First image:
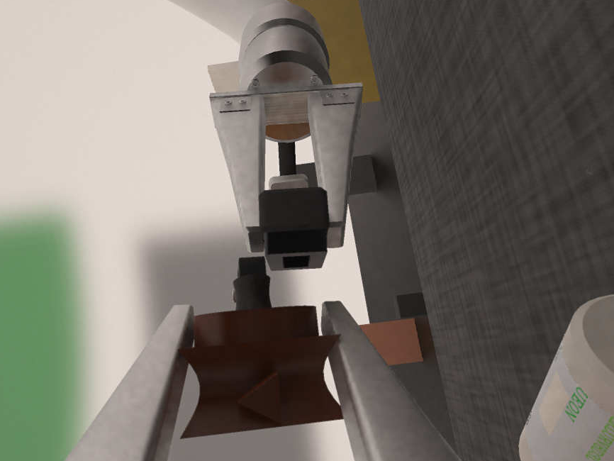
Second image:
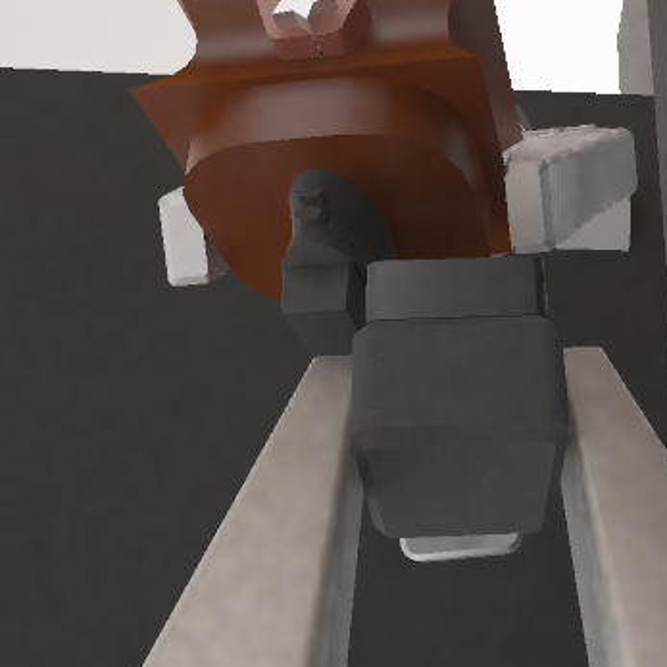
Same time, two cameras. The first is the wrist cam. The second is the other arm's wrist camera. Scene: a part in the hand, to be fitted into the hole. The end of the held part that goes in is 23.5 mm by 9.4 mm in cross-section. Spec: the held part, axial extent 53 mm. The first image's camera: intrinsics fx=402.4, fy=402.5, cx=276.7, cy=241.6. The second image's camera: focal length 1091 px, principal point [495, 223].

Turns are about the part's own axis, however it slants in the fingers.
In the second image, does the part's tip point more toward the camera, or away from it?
toward
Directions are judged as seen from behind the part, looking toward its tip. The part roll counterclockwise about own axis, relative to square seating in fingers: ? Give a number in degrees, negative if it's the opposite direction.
-4
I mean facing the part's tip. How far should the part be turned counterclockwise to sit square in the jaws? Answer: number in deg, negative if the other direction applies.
-4
